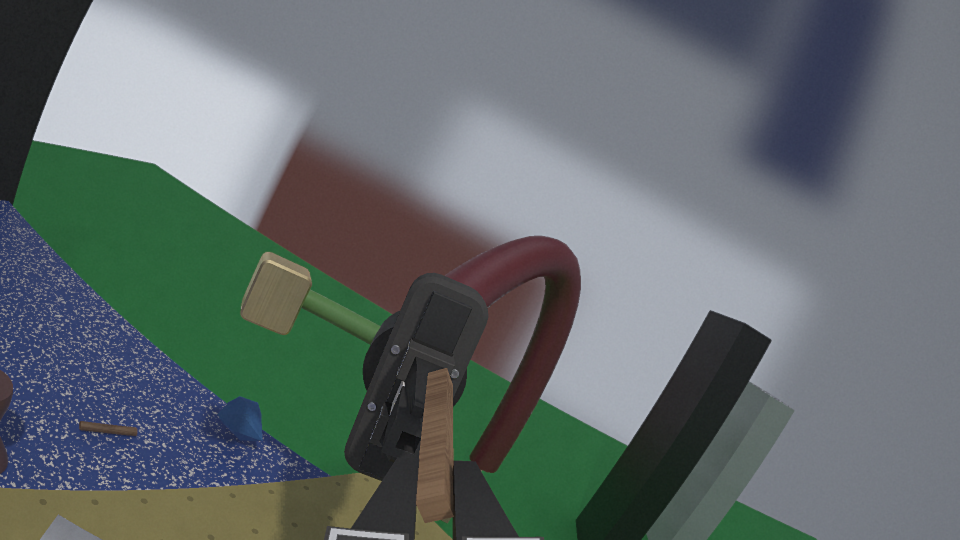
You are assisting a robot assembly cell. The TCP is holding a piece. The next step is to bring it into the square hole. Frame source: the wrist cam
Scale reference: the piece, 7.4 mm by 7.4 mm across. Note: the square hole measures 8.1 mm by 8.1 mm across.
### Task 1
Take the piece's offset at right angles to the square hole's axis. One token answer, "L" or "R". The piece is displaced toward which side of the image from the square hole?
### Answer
R
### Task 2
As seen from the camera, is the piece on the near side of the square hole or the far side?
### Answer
near
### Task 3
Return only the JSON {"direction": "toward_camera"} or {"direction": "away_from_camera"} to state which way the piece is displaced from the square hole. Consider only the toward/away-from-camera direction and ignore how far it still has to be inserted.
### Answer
{"direction": "toward_camera"}
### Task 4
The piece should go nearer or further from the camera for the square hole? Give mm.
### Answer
Further, 31.0 mm.
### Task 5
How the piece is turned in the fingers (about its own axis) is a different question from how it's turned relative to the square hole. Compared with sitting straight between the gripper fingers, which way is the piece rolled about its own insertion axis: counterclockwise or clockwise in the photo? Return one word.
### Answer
counterclockwise
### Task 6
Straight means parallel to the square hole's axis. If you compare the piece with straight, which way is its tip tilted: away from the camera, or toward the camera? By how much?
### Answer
Toward the camera, 4 degrees
